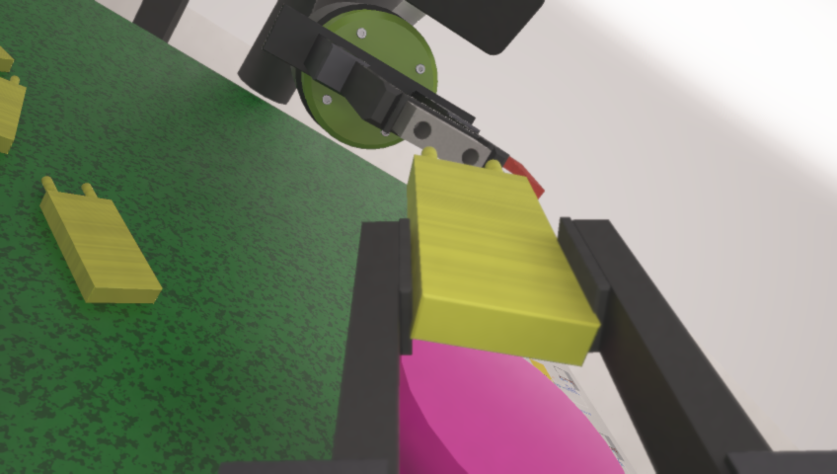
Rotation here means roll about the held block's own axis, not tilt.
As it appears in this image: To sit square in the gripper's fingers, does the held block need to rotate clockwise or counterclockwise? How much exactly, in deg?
13° counterclockwise
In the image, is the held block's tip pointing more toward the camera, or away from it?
away
